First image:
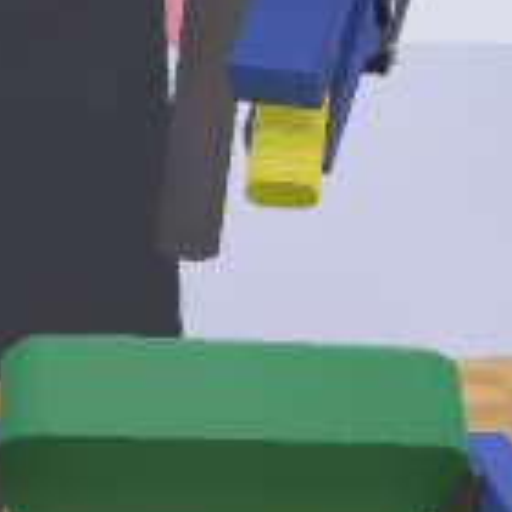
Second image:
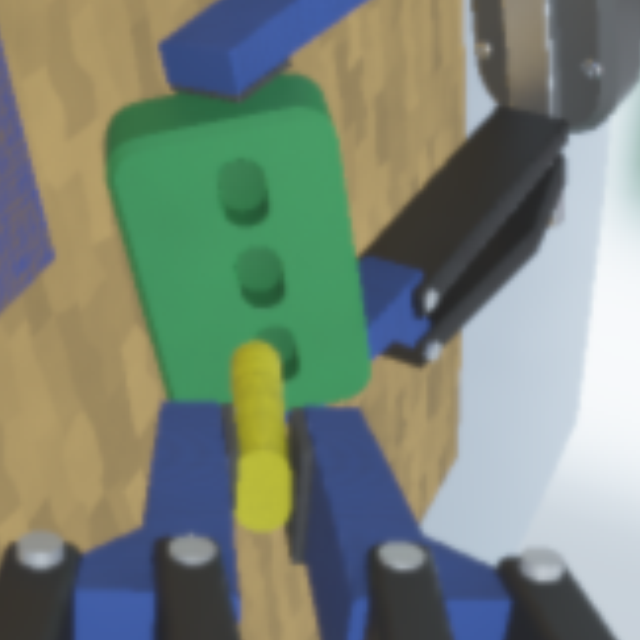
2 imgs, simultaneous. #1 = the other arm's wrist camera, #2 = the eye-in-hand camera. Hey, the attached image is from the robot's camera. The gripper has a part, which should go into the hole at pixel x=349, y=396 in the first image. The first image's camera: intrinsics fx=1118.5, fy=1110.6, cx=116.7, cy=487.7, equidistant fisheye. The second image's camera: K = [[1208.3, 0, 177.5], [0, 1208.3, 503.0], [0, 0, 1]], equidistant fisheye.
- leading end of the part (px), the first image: (281, 195)
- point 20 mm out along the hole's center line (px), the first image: (340, 285)
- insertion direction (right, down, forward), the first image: [-0.02, 0.93, -0.38]
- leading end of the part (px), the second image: (255, 379)
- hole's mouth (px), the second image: (243, 195)
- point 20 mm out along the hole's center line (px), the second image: (253, 258)
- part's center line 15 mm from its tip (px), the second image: (259, 434)
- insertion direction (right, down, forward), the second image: [-0.04, -0.70, 0.71]
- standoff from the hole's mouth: 40.1 mm
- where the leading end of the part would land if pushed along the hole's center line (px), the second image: (234, 237)
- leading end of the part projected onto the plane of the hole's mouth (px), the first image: (293, 403)
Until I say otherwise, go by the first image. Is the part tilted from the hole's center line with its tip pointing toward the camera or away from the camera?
toward
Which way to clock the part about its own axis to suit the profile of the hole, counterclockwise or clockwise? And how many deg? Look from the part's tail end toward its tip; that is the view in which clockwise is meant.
9 deg counterclockwise
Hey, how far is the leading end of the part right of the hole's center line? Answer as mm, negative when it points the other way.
-8.6
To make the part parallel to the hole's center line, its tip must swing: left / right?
right
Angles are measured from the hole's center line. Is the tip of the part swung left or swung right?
It's swung left.
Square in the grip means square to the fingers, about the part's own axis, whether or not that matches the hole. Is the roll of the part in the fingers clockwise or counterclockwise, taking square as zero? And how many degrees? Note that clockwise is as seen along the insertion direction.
5 deg counterclockwise
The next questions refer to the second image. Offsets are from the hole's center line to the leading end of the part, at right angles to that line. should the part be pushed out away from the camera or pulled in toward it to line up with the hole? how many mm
pulled in toward the camera, 8.3 mm
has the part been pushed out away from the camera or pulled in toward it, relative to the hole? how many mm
pushed out away from the camera, 8.3 mm
